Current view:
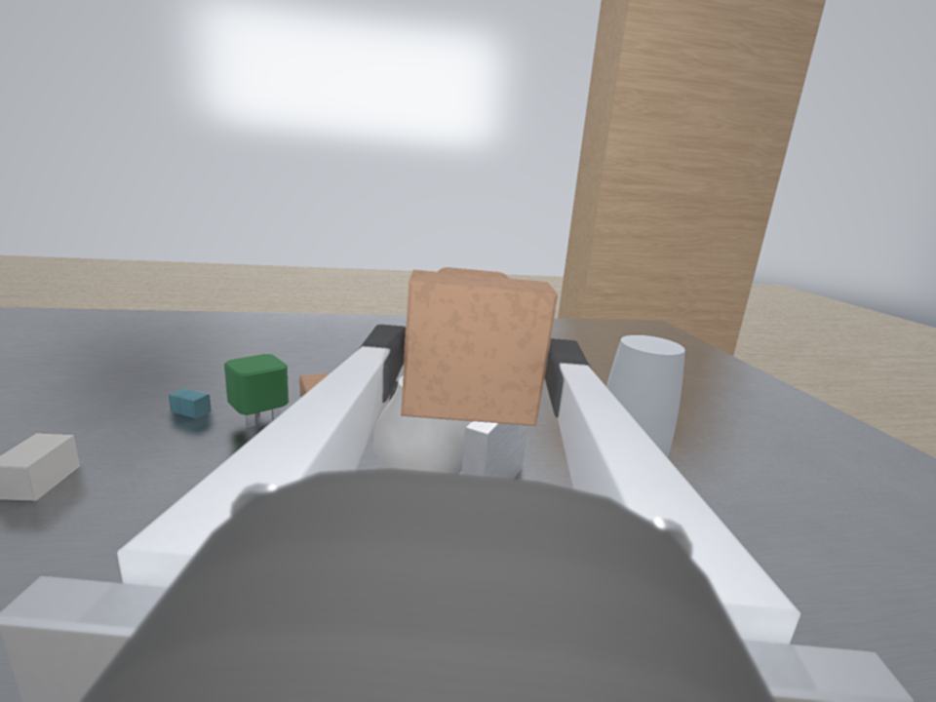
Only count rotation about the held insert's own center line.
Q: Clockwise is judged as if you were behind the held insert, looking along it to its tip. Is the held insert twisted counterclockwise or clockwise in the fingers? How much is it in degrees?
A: clockwise, 1°
